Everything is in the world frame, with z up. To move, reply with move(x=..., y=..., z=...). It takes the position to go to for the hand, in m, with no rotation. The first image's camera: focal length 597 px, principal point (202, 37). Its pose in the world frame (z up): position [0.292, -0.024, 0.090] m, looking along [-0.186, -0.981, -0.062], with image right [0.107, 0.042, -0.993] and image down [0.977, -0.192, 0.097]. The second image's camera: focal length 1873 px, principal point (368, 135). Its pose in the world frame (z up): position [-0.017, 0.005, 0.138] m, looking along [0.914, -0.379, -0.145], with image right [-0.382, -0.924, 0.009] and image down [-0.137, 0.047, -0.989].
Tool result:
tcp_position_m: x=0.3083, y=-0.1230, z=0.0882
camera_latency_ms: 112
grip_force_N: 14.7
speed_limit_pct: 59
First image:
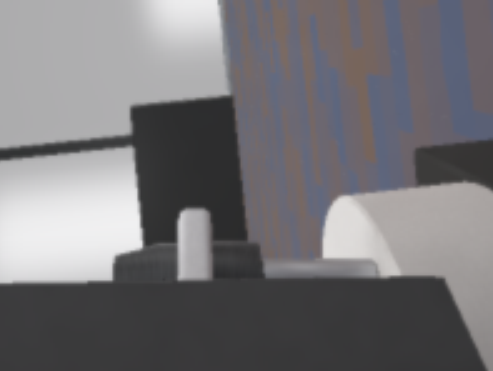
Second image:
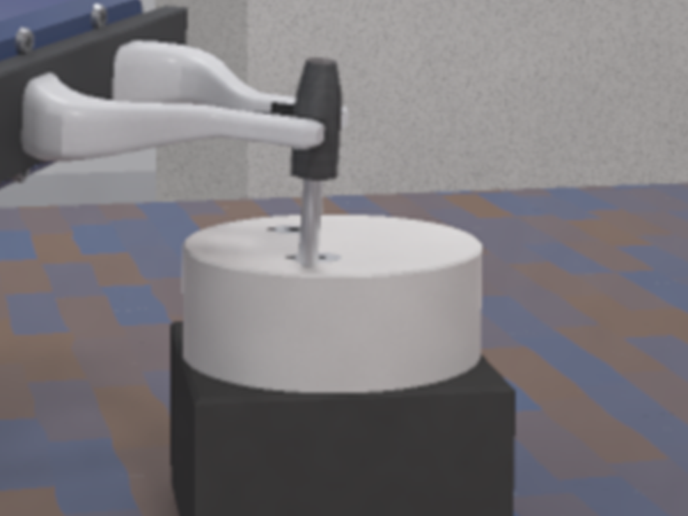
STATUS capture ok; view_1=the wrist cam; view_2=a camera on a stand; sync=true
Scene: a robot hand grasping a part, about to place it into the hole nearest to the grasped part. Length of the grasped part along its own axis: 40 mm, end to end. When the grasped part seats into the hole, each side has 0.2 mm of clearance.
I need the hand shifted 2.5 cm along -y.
move(x=0.3083, y=-0.1480, z=0.0882)
